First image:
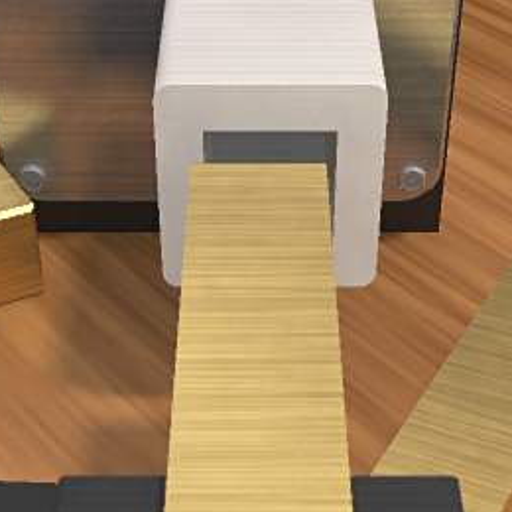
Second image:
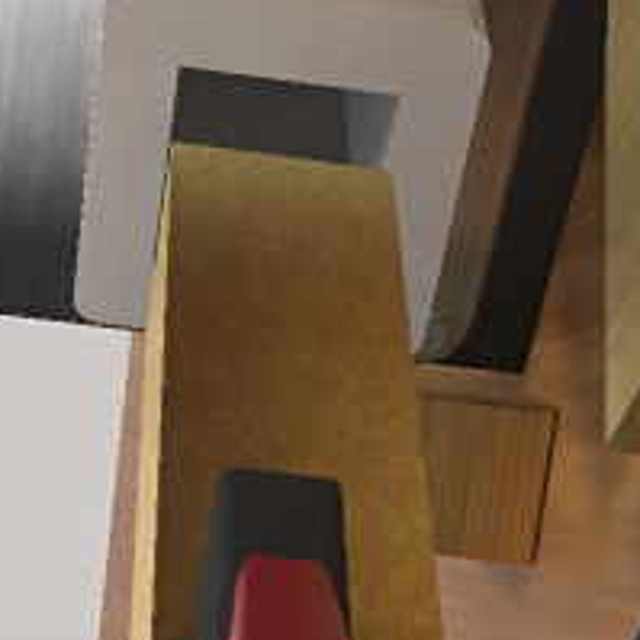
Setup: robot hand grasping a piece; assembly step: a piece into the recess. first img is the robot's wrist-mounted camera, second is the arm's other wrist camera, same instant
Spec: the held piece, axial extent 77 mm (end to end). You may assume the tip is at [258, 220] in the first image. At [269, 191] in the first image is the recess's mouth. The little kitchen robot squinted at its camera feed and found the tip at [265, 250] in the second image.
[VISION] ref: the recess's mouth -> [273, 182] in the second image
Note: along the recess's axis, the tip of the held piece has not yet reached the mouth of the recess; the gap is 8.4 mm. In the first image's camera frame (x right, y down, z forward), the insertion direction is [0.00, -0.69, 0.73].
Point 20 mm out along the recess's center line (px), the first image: [270, 270]
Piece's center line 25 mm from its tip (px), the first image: [258, 328]
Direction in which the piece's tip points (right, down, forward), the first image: [0.00, -0.69, 0.73]
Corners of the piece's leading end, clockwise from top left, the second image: [180, 147], [380, 173], [345, 345], [156, 322]
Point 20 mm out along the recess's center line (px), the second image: [276, 309]
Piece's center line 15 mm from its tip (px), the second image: [267, 350]
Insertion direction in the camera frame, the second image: [0.00, -0.69, 0.73]
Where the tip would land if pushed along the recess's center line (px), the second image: [264, 198]
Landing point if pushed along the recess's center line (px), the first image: [258, 188]
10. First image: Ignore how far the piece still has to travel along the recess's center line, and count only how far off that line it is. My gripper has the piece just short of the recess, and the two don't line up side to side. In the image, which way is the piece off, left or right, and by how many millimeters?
Left, 2 mm
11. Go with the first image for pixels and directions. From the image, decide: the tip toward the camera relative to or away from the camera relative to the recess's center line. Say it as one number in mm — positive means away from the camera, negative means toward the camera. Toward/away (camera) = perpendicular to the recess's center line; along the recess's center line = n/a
0
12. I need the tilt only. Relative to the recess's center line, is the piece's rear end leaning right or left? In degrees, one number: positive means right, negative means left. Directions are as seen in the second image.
0
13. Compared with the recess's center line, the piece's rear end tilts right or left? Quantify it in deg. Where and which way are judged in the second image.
0°
